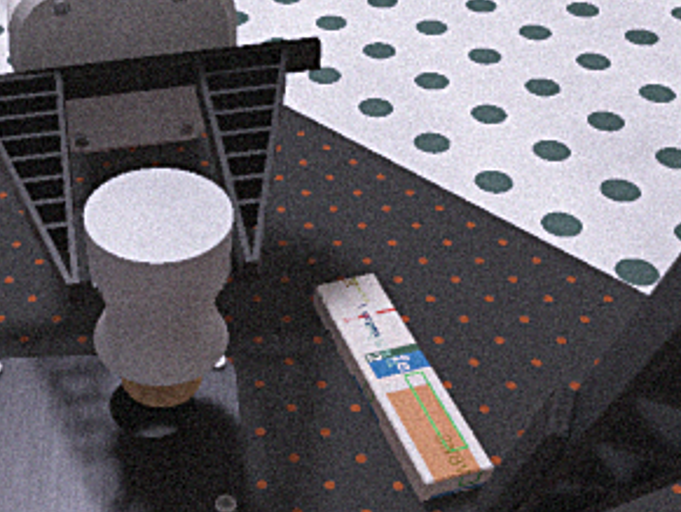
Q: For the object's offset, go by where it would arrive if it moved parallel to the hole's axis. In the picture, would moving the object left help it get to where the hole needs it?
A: Yes

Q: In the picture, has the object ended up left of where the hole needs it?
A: No

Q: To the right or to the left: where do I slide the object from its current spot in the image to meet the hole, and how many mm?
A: To the left, 3.3 mm

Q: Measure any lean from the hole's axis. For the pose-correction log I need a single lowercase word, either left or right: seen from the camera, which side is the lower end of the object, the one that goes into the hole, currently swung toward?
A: left

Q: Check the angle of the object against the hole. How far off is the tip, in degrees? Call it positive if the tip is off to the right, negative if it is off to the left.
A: -1.7°

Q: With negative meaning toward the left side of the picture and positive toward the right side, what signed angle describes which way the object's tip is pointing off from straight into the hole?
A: -1.7°
